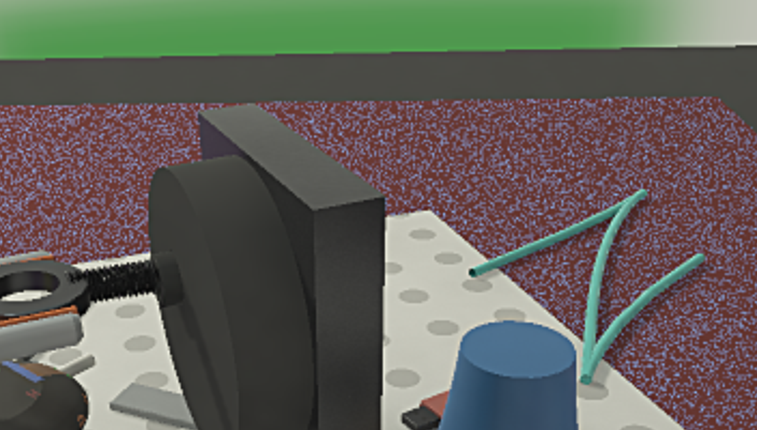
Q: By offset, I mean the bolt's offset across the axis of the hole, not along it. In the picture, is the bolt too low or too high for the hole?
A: It's too high in the picture.
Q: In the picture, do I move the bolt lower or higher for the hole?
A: Move it lower in the picture.
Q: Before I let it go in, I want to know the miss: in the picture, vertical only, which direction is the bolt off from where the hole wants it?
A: Up
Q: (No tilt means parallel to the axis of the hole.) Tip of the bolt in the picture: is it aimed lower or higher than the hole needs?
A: lower
